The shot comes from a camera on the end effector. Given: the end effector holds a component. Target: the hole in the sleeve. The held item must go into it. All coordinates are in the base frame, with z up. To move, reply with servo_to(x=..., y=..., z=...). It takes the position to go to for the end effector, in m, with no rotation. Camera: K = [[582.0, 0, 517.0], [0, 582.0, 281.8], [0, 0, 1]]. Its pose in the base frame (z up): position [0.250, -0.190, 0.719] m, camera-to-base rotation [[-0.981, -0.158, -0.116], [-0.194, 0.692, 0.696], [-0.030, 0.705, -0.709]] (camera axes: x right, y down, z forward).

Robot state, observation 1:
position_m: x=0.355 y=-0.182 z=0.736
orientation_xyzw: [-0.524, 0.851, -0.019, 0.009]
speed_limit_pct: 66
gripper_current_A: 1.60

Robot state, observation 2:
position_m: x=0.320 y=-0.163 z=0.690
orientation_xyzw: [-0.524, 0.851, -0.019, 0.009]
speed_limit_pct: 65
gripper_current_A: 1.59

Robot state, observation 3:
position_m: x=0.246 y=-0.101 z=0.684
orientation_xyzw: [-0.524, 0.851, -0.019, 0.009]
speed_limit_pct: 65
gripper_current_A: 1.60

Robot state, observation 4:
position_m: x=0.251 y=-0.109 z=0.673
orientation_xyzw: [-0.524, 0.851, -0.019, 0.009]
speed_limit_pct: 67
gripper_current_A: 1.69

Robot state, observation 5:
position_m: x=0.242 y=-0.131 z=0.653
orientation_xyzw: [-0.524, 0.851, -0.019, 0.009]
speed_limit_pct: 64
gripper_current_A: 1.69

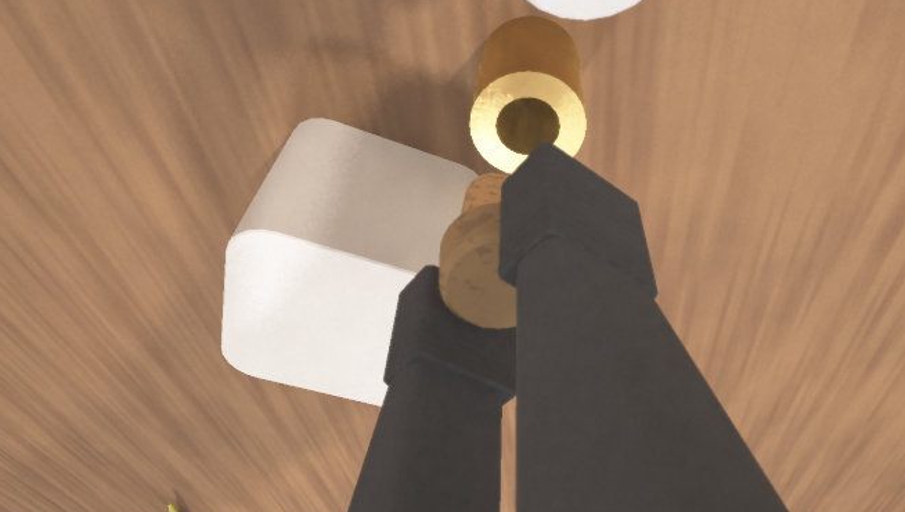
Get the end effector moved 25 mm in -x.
servo_to(x=0.217, y=-0.131, z=0.653)
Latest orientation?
[-0.524, 0.851, -0.019, 0.009]
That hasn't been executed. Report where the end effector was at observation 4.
x=0.251 y=-0.109 z=0.673
